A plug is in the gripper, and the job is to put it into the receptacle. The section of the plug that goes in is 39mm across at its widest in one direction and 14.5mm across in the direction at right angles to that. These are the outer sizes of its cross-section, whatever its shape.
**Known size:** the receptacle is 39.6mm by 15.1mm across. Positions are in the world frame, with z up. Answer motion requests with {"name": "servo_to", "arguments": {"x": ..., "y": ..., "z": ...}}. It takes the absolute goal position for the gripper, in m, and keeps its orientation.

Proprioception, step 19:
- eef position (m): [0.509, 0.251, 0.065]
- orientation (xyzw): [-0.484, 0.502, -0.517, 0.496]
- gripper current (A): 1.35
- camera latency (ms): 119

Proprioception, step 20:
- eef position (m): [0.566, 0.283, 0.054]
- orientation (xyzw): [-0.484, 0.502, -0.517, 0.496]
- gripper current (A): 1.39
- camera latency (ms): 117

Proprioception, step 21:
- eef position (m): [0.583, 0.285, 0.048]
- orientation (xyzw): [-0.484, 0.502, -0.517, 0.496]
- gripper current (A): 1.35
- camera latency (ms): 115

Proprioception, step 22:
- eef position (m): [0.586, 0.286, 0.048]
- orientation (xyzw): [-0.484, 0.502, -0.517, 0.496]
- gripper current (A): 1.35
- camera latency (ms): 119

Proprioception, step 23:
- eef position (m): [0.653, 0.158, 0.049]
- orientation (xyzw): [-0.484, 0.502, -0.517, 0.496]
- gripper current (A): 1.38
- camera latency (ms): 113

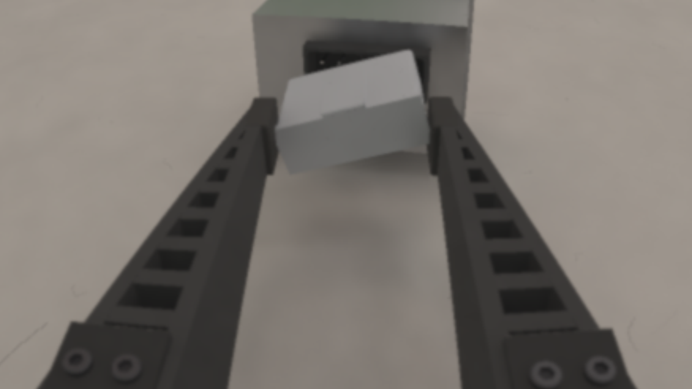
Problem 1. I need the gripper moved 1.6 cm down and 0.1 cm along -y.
{"name": "servo_to", "arguments": {"x": 0.653, "y": 0.157, "z": 0.033}}
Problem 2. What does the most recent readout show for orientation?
[-0.484, 0.502, -0.517, 0.496]
